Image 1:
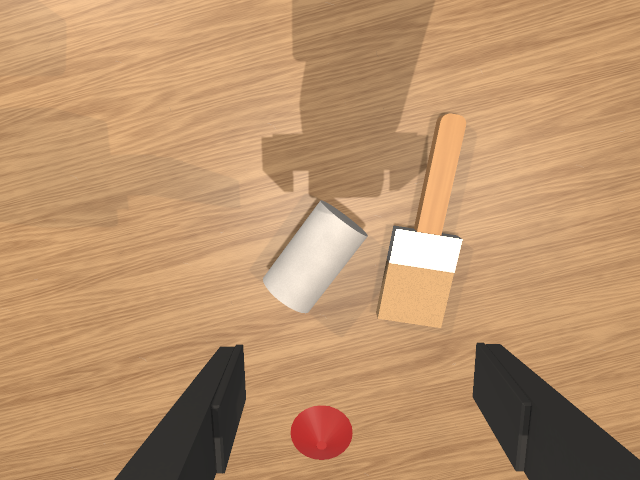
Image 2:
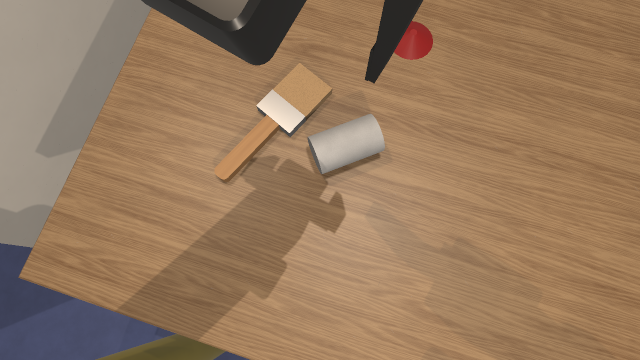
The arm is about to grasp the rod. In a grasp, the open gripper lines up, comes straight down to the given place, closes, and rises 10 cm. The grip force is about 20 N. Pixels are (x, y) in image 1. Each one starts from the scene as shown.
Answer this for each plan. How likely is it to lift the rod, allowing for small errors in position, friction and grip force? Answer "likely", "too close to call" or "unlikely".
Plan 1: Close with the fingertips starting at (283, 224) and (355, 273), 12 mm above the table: likely
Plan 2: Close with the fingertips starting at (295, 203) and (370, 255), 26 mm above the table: too close to call
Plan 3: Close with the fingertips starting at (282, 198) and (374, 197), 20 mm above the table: unlikely
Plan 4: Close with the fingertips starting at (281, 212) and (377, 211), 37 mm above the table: unlikely
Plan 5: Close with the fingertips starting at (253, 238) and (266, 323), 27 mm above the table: unlikely
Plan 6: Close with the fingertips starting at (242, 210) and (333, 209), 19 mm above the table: unlikely
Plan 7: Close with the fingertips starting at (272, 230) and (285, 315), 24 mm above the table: unlikely
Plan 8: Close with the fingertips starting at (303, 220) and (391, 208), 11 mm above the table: unlikely
